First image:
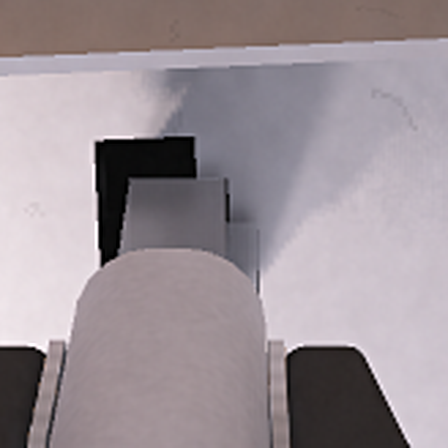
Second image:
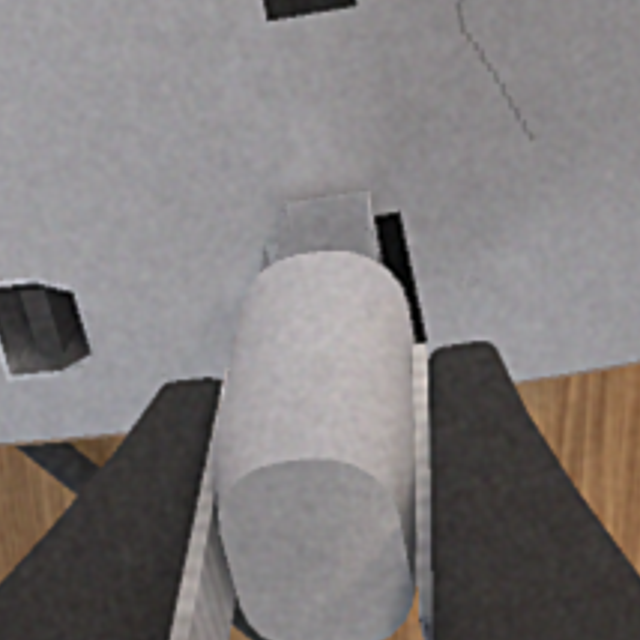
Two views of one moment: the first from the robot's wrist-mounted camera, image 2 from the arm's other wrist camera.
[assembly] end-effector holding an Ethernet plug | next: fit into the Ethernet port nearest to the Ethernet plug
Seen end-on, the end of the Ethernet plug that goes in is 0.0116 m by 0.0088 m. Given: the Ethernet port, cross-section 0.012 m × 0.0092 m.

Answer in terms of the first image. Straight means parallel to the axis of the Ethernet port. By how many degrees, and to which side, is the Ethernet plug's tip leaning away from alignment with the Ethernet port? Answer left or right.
3 degrees, right

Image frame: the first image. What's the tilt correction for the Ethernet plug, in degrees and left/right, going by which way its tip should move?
3° left

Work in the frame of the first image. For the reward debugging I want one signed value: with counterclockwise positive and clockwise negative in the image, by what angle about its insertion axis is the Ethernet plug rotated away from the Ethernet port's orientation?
-2°

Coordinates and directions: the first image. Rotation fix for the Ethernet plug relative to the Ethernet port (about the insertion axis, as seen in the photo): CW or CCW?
CCW

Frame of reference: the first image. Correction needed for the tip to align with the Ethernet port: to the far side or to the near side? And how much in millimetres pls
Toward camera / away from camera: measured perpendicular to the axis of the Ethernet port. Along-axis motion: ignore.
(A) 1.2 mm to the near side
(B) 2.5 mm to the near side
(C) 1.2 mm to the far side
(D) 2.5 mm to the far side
B

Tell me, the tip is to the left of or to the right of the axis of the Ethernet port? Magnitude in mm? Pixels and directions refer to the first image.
2.1 mm right

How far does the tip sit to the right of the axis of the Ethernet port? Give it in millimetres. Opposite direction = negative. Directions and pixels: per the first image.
2.1
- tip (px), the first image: [178, 254]
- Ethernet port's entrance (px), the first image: [147, 219]
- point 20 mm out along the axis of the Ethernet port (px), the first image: [146, 367]
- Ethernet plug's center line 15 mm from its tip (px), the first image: [170, 366]
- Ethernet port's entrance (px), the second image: [371, 284]
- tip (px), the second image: [339, 261]
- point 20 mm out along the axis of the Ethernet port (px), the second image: [354, 415]
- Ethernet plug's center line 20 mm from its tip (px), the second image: [330, 386]
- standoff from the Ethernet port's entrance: 0.3 mm
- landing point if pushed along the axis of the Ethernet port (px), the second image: [339, 259]
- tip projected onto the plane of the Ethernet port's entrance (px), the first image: [178, 252]
